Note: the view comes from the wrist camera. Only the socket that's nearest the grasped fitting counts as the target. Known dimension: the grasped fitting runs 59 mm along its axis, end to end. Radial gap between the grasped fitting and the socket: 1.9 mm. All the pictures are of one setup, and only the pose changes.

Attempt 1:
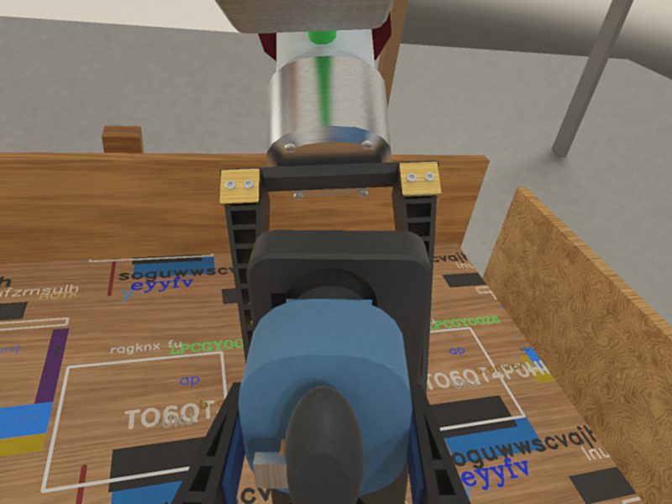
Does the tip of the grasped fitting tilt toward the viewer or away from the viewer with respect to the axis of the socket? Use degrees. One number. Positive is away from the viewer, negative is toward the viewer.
0
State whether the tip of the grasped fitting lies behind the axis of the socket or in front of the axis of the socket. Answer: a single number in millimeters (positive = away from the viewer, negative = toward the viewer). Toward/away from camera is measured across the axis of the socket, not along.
0
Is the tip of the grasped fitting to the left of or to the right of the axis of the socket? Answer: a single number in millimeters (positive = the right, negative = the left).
0
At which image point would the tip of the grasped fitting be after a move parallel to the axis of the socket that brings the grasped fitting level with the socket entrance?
(331, 306)
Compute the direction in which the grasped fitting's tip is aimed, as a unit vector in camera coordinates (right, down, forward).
[0.01, -0.52, 0.85]

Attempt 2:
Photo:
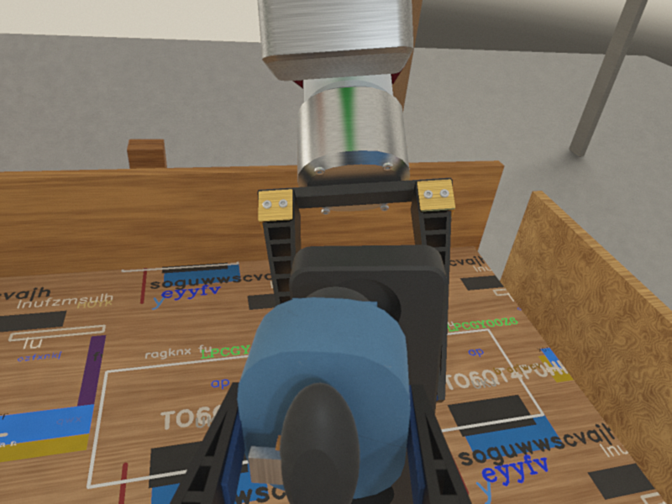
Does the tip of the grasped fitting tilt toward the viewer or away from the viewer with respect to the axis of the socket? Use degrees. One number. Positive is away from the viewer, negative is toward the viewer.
1
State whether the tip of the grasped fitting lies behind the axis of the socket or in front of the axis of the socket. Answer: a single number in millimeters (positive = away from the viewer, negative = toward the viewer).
-17
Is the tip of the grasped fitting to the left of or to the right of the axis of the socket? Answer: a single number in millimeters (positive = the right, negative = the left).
-8
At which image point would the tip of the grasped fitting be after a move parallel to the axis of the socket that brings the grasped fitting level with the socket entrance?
(340, 272)
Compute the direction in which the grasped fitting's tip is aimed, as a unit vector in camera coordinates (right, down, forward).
[0.08, -0.50, 0.86]

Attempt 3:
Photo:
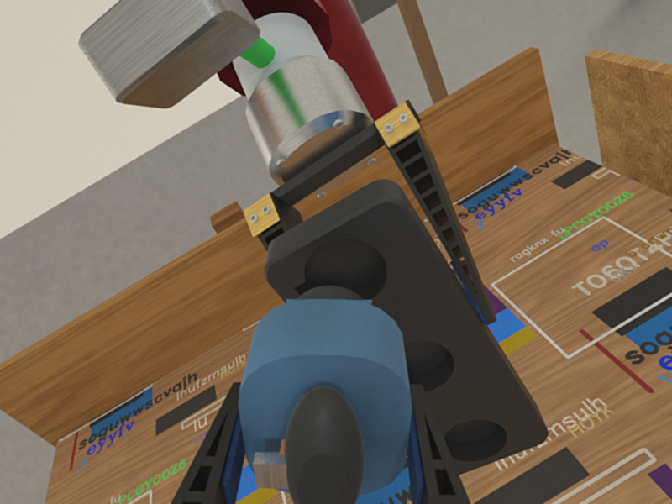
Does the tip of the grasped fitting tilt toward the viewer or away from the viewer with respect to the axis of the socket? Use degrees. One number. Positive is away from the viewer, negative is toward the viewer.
1
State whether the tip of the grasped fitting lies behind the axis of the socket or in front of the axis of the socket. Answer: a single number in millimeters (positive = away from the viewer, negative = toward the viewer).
-3
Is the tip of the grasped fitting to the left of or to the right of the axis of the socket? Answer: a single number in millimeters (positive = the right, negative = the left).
-6
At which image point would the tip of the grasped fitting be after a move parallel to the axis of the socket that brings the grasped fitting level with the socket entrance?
(330, 268)
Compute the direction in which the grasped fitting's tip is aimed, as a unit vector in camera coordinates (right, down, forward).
[0.01, -0.52, 0.85]

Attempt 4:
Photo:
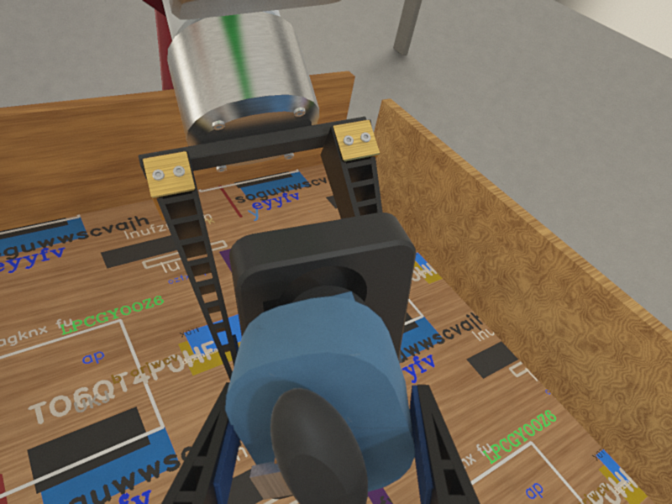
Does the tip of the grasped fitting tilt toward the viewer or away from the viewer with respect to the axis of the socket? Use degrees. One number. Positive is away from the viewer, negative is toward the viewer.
14
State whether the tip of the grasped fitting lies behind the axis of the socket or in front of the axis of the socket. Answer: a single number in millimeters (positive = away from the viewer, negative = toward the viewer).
1
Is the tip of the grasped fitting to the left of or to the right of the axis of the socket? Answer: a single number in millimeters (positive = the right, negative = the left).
0
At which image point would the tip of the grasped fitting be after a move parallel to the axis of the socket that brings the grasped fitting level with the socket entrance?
(323, 303)
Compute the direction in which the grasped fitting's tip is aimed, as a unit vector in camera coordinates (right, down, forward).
[0.01, -0.52, 0.85]

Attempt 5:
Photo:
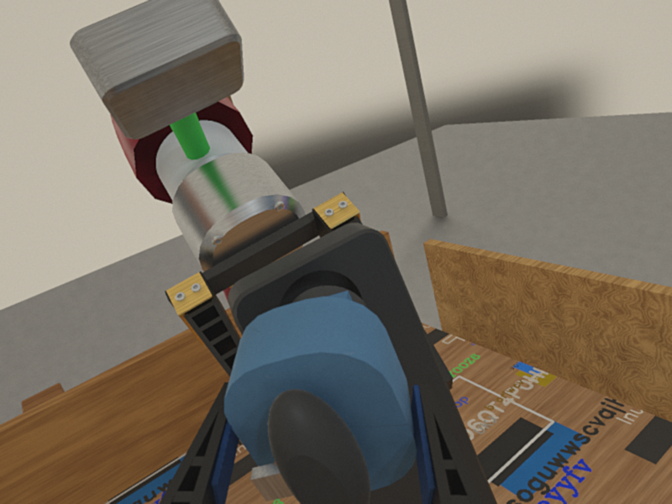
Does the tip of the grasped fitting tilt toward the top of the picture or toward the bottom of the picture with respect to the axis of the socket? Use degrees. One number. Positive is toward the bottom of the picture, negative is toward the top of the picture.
-20
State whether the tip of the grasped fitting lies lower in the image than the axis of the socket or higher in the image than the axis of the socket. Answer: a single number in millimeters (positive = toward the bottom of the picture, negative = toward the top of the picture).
-3
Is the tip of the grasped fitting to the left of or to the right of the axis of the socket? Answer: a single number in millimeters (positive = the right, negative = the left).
-1
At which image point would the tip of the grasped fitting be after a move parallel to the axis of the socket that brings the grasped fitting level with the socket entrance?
(318, 306)
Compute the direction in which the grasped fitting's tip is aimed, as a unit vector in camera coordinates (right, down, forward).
[0.01, -0.52, 0.85]
